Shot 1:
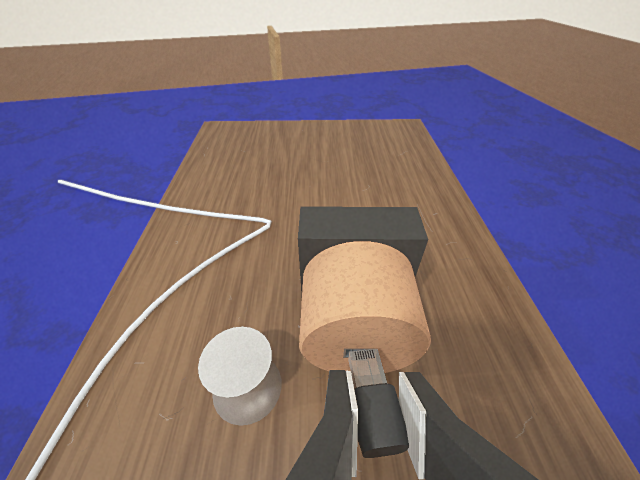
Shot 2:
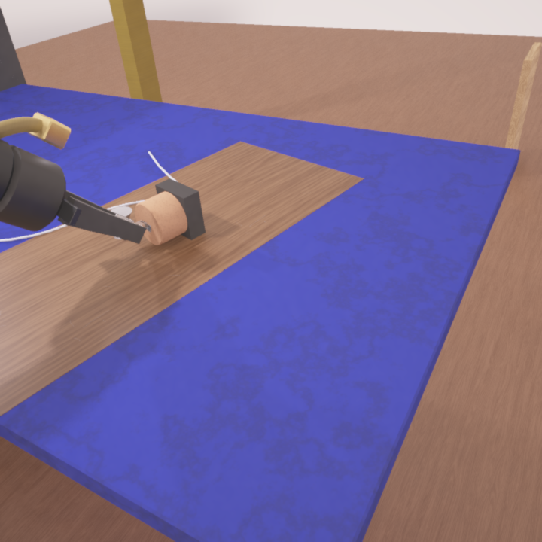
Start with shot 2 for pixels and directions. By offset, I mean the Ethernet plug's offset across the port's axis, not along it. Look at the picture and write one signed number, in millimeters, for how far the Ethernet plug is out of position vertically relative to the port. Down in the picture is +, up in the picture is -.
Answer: -5 mm
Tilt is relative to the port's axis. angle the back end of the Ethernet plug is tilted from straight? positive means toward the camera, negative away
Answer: +7.9°
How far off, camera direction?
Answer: 4 mm too close to the camera.
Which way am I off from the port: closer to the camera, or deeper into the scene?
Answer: Closer to the camera.
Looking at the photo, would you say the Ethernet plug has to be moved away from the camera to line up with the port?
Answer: Yes
